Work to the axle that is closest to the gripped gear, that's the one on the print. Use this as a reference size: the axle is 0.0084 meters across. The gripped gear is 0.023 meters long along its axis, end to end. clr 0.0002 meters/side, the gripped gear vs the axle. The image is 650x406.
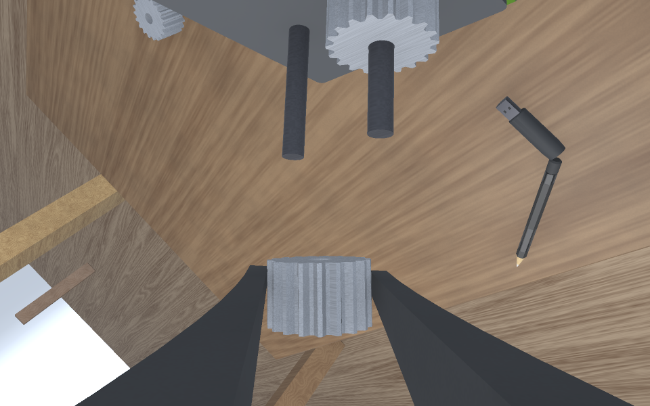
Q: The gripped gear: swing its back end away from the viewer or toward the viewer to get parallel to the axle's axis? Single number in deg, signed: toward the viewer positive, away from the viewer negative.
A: 8
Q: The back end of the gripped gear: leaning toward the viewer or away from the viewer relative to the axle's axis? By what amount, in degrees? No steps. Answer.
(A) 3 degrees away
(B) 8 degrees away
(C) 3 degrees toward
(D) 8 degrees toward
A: B
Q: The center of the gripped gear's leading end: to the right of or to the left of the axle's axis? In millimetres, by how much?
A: right, 11.2 mm
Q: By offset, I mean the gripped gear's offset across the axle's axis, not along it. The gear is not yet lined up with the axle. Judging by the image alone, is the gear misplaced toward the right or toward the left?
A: Toward the right
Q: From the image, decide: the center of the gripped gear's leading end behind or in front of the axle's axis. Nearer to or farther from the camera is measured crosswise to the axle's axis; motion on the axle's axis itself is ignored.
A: in front
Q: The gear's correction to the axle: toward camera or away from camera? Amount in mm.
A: Away from camera, 3.9 mm.
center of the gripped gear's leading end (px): [318, 259]
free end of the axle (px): [293, 157]
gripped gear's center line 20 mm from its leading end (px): [319, 315]
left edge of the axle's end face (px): [282, 156]
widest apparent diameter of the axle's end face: 22 px
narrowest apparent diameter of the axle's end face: 6 px
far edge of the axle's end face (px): [293, 160]
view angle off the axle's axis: 73 degrees
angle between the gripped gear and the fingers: 79 degrees
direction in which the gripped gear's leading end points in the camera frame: [-0.01, -1.00, 0.06]
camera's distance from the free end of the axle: 17.3 cm
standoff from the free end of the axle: 38.7 mm
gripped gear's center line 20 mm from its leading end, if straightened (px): [316, 316]
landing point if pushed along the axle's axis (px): [322, 155]
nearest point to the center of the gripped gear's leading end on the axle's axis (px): [287, 258]
